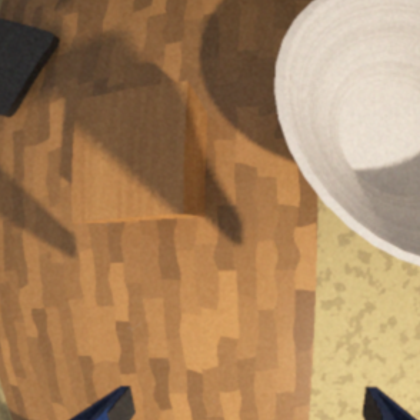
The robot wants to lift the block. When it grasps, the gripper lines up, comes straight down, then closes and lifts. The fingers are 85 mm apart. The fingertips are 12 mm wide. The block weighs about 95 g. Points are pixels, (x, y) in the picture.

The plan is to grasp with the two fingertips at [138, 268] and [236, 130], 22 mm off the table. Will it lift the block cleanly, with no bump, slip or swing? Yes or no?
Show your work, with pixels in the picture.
Way in: clear.
The fingers overlap it by 24 mm from their tips.
They meet a corner or a slope.
That's too steep for friction to hold.
Answer: No
